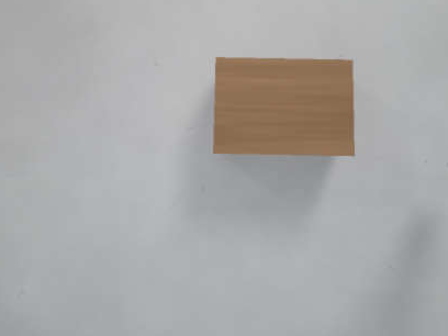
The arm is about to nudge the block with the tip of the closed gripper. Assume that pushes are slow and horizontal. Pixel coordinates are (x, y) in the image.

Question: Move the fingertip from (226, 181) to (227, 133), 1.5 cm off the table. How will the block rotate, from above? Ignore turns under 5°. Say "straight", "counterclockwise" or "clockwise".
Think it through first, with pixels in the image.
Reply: In the image, it goes mostly up.
The center of mass is at (280, 109).
The push's line passes left of the center of mass.
Pushing up, left of the center of mass, turns it clockwise.
Answer: clockwise
